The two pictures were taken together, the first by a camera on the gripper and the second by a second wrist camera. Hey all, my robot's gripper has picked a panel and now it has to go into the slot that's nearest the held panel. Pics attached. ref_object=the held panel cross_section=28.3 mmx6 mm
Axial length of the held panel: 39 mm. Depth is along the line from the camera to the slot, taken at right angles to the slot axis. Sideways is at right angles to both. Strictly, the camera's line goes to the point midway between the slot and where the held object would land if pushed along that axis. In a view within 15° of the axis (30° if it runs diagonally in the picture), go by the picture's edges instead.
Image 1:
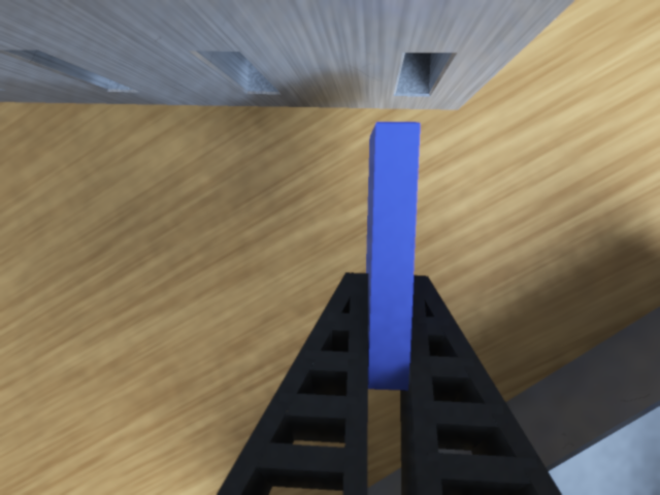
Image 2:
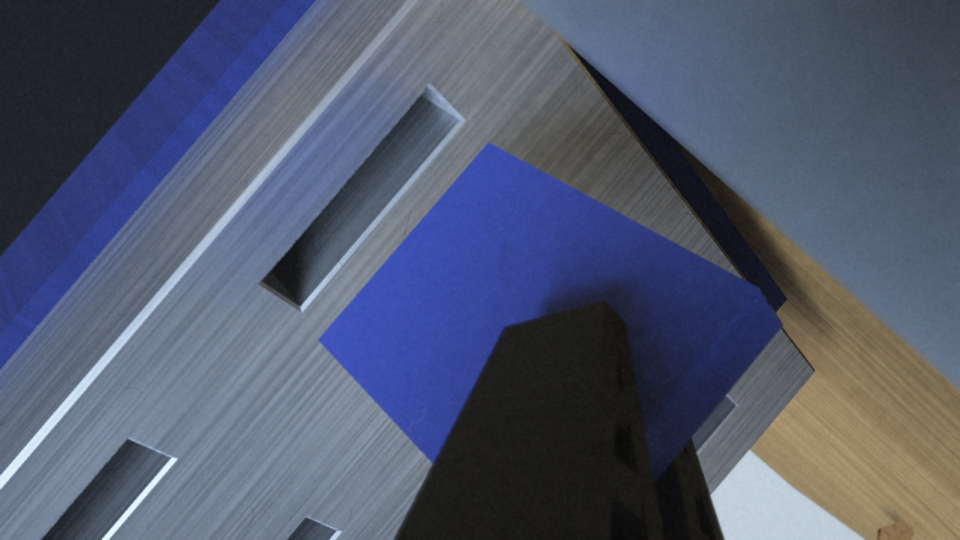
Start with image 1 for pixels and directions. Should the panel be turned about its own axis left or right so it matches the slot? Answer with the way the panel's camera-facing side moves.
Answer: left

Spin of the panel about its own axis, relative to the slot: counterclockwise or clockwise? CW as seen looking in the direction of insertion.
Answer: clockwise

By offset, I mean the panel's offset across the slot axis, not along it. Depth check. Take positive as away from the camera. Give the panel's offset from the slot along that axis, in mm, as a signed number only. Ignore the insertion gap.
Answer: -0.8

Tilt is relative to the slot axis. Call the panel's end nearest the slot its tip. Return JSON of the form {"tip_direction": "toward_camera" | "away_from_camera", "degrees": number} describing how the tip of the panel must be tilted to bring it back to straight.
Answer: {"tip_direction": "away_from_camera", "degrees": 3}

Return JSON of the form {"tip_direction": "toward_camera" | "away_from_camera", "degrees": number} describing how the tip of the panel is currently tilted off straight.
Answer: {"tip_direction": "toward_camera", "degrees": 3}

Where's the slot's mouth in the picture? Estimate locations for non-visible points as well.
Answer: x=419, y=78

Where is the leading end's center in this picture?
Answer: x=390, y=129

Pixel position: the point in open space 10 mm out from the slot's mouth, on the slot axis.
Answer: x=415, y=140

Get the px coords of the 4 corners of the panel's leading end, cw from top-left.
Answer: x=376, y=121, x=420, y=121, x=400, y=135, x=369, y=135

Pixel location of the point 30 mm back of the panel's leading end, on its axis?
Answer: x=384, y=304

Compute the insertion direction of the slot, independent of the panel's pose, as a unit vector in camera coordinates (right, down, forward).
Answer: [0.03, -0.99, -0.13]

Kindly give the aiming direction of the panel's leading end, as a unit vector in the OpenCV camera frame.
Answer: [0.01, -0.99, -0.17]

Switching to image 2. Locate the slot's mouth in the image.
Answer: x=364, y=200

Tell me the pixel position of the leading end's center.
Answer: x=418, y=253

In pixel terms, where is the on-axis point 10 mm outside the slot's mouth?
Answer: x=405, y=236

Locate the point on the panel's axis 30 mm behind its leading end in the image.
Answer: x=590, y=386

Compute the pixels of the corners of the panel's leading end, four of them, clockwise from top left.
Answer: x=487, y=141, x=515, y=173, x=351, y=364, x=316, y=338

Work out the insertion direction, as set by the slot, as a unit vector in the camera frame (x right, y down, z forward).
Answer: [-0.53, -0.44, 0.73]

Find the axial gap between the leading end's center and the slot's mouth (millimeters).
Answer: 8.3 mm

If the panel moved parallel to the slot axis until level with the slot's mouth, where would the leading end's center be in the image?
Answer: x=384, y=223

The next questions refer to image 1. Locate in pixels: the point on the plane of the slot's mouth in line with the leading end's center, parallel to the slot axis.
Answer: x=392, y=77
